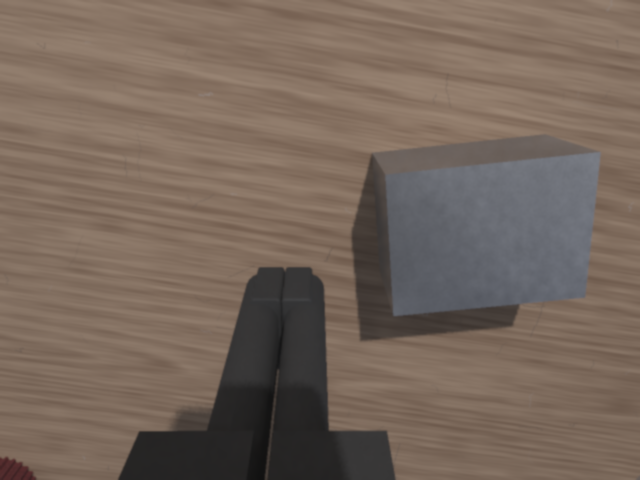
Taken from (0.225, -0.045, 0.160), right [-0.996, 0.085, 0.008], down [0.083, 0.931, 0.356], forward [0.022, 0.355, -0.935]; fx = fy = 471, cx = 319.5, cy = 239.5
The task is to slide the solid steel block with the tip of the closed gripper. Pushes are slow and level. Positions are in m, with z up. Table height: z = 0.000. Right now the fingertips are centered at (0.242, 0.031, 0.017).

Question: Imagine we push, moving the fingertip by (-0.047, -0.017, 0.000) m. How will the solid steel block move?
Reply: It slides along with almost no turn.
